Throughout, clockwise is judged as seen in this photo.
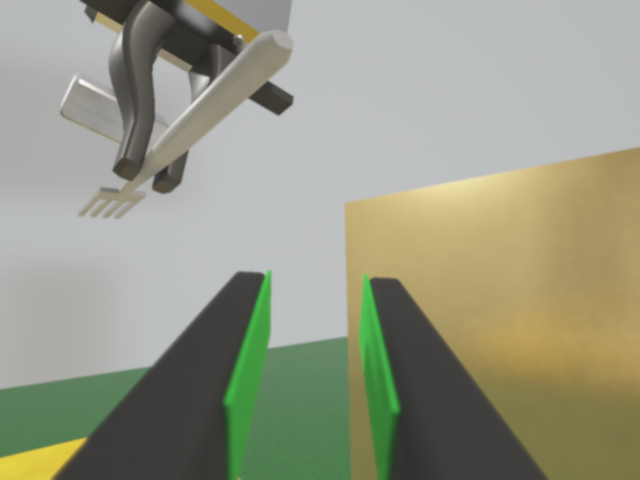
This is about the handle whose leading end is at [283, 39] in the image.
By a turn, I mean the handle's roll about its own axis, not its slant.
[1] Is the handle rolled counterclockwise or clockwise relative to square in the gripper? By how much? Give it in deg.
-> counterclockwise, 17 degrees
